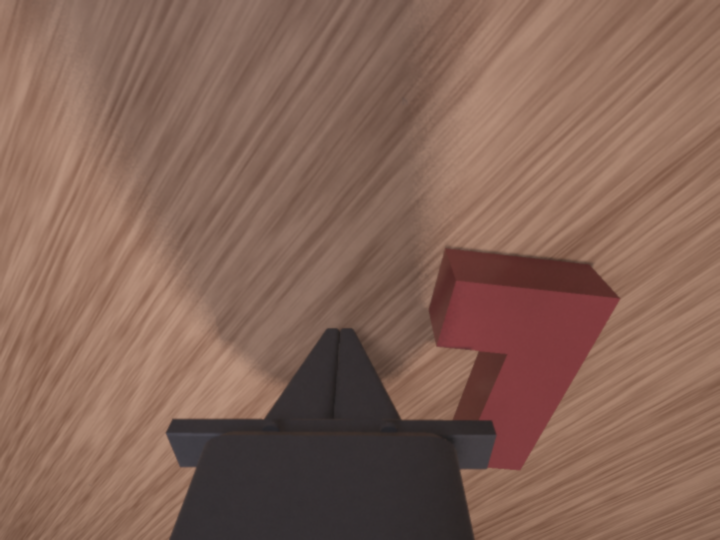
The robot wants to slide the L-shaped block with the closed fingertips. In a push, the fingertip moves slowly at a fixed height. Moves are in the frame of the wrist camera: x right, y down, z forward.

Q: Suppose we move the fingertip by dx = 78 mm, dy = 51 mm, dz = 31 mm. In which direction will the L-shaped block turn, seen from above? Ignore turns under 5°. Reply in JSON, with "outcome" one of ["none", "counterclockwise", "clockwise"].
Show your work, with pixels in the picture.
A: The push goes from (340, 337) to (503, 431).
In the picture, it goes mostly right.
The center of mass is at (509, 360). Projected to the push's height, it's at (507, 354).
The push's line passes below the center of mass.
Pushing right, below the center of mass, turns it counterclockwise.
Answer: {"outcome": "counterclockwise"}

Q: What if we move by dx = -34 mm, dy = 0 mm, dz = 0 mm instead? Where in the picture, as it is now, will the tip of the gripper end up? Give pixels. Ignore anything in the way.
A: (258, 337)

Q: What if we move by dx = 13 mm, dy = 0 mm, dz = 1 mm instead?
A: (371, 337)

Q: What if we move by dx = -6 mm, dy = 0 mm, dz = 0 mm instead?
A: (326, 337)
